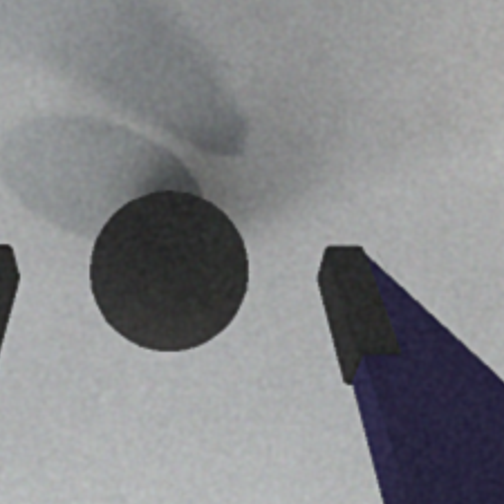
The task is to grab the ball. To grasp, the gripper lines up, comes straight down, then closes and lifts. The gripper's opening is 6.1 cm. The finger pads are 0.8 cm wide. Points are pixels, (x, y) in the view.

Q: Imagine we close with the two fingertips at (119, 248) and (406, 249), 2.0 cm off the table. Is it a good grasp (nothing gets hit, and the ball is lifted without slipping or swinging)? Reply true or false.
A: false
